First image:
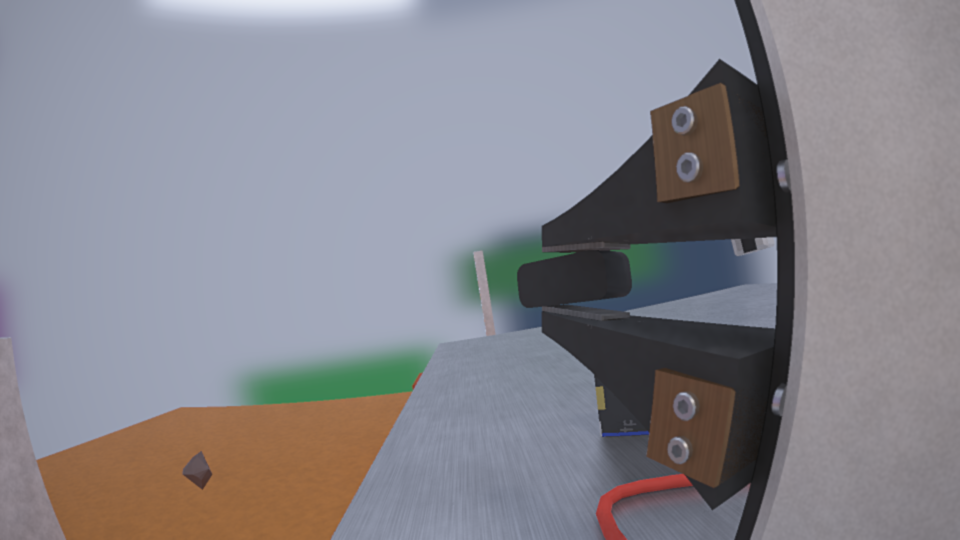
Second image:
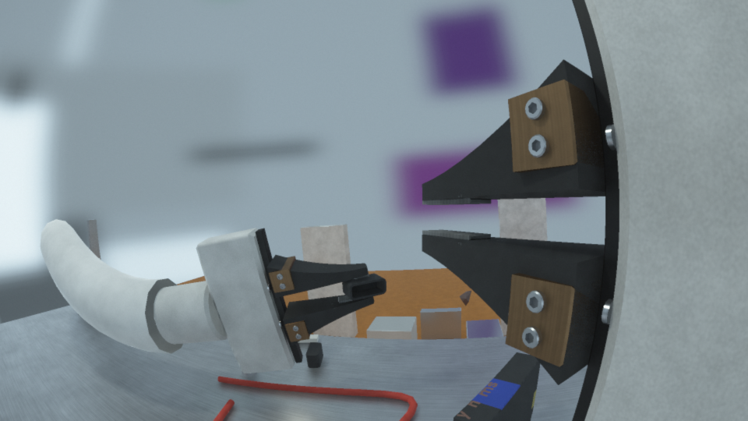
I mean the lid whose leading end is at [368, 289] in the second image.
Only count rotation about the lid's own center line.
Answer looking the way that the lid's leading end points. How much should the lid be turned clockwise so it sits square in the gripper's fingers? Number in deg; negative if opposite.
8.5
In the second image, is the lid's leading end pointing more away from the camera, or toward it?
toward
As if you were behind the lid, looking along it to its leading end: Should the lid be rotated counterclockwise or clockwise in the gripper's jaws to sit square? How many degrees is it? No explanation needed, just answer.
8.5° clockwise
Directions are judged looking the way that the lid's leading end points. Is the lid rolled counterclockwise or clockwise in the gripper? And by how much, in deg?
8.5° counterclockwise
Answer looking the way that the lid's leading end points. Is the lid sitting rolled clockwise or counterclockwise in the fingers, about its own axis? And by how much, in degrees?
8.5° counterclockwise
